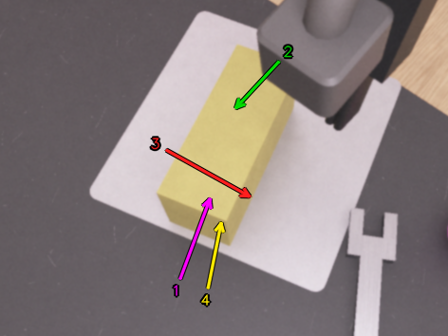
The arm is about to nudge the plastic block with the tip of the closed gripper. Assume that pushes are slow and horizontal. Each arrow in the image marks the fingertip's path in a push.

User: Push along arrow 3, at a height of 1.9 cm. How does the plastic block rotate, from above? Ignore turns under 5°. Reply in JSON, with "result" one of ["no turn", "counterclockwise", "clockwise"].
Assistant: {"result": "counterclockwise"}

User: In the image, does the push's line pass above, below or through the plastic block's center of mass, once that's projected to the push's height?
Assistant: Below it

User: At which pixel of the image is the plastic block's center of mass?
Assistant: (233, 145)

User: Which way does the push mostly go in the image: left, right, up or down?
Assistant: right

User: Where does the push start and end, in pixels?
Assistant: From (166, 150) to (249, 196)
